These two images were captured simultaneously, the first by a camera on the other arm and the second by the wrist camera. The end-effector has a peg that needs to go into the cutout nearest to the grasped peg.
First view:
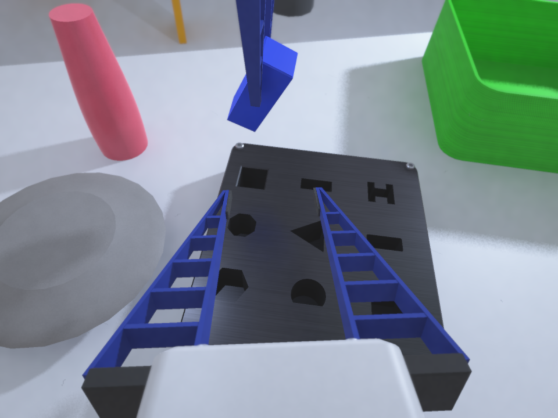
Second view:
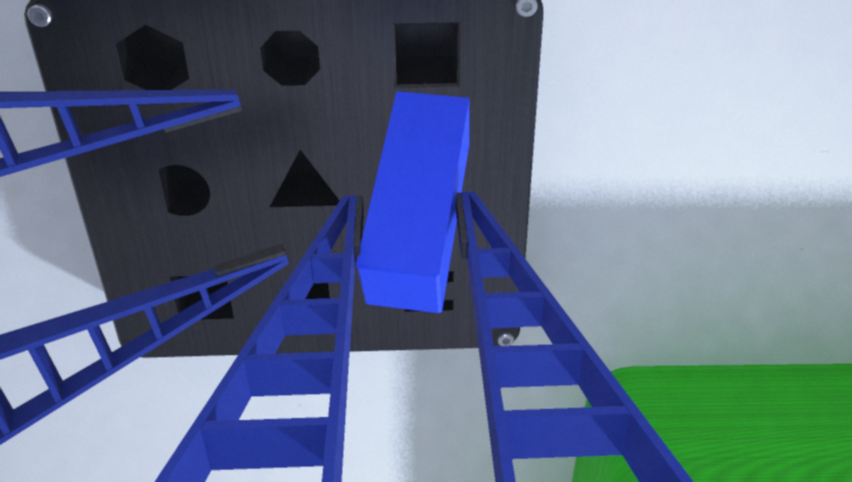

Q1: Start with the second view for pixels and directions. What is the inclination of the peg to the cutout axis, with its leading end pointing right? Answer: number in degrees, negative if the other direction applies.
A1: 13
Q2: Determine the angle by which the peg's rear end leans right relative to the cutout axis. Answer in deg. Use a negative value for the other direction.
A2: -13
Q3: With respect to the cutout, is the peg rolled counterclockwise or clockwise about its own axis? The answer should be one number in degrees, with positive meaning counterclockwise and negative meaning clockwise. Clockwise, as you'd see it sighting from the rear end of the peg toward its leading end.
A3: 0
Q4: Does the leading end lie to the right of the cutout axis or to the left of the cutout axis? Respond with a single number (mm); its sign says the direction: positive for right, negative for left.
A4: 0
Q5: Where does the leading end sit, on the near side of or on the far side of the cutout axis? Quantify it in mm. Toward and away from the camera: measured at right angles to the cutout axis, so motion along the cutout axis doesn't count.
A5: near side, 4 mm
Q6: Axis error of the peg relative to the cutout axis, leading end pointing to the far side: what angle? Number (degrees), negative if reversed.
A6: -24
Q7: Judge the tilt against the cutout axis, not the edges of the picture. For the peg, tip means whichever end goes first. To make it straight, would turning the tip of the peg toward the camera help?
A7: No
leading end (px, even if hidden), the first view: (243, 115)
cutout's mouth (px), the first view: (252, 177)
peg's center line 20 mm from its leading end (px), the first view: (257, 93)
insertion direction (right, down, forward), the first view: [-0.05, 0.60, 0.80]
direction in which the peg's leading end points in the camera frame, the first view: [-0.43, 0.34, 0.84]
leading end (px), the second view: (434, 116)
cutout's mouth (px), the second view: (426, 55)
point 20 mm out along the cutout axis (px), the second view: (429, 82)
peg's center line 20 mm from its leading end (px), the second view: (421, 184)
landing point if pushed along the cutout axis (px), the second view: (426, 41)
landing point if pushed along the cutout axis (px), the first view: (246, 176)
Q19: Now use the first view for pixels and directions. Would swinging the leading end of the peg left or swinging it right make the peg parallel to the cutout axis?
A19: right
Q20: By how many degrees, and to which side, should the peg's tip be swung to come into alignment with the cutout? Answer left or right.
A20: 22 degrees, right
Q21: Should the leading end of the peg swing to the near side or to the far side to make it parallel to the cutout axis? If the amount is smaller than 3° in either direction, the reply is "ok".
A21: near side
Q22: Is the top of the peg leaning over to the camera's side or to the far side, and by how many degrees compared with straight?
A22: To the camera's side, 17 degrees.
